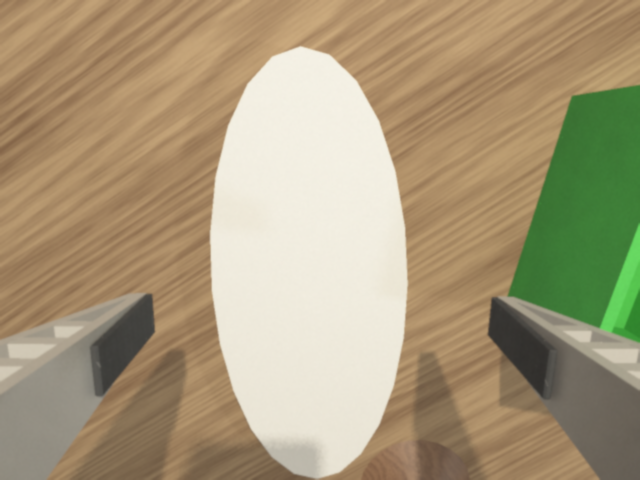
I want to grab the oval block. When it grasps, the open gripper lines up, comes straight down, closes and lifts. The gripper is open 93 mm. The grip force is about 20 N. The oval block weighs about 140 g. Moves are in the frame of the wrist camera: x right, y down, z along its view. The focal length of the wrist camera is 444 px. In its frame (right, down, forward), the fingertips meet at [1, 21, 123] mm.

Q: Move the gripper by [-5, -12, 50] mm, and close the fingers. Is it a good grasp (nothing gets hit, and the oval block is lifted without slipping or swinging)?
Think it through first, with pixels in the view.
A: Open fingertips: [188, 260] and [427, 263]
Their height above the table: 18 mm
Way in: clear.
Between the pads: nothing. They close 5 mm short of it.
Answer: No.

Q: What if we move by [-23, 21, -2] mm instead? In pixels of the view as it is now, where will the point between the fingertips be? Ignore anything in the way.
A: [240, 393]

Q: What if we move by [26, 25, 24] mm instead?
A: [401, 379]

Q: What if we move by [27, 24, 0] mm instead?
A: [421, 399]

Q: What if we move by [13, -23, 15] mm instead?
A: [363, 232]

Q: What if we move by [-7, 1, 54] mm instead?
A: [305, 295]

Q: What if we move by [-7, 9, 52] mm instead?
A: [304, 314]

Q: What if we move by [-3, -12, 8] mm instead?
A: [311, 269]

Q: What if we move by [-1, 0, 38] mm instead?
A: [319, 296]
